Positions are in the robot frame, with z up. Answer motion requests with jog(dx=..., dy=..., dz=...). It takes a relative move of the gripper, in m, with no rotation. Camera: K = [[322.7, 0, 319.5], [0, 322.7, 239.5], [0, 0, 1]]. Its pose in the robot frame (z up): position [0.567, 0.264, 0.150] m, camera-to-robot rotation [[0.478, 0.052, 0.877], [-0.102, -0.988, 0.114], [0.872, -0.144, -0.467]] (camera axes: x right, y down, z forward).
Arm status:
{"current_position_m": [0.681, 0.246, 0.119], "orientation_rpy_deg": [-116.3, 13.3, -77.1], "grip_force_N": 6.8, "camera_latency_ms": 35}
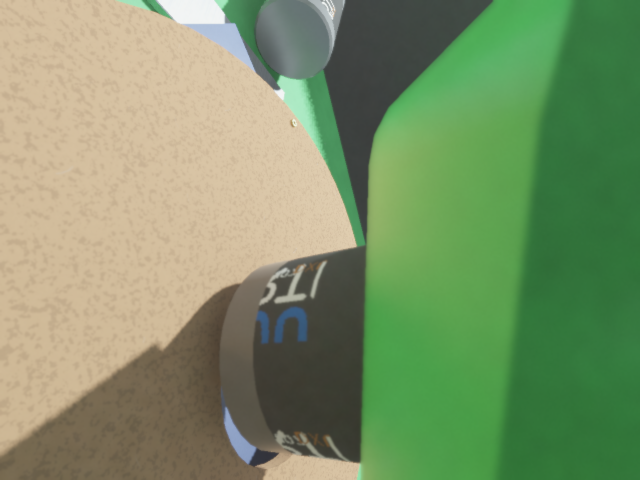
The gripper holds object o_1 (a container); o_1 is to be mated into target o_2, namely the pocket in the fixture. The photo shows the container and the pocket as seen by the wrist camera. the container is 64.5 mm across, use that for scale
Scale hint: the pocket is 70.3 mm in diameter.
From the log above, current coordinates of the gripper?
[0.681, 0.246, 0.119]

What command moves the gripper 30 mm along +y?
jog(dx=0.000, dy=0.030, dz=0.000)

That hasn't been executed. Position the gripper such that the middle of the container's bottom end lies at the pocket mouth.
jog(dx=0.014, dy=-0.012, dz=-0.010)
